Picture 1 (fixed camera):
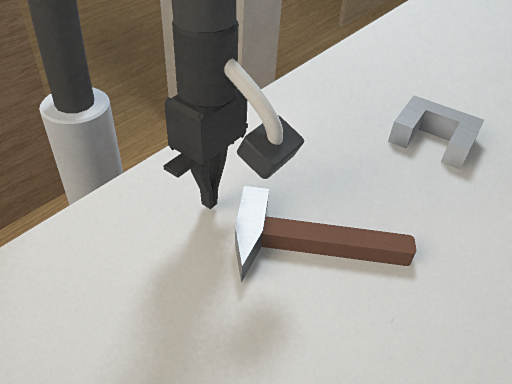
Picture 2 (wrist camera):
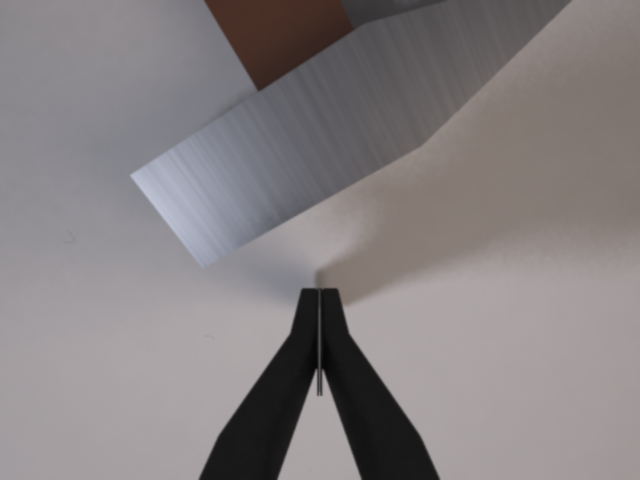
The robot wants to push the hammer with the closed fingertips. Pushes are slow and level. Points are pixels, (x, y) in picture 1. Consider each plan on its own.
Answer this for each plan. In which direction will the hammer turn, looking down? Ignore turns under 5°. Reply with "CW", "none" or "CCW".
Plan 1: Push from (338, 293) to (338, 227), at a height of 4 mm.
CCW
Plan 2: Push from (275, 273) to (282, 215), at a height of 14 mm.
CCW
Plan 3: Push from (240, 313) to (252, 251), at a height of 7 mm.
CW
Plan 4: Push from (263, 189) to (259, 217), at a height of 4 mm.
none
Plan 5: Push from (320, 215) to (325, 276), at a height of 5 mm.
CW
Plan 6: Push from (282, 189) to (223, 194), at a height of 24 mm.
CCW
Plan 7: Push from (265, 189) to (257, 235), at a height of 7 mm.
none
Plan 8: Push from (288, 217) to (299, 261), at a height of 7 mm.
CW
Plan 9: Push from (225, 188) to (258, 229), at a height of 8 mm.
CW
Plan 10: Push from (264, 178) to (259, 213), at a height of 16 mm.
none
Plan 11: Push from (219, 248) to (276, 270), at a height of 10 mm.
CCW
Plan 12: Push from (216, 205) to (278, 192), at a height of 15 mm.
CW
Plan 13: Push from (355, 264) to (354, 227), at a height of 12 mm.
CCW
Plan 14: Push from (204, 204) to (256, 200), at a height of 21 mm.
CW
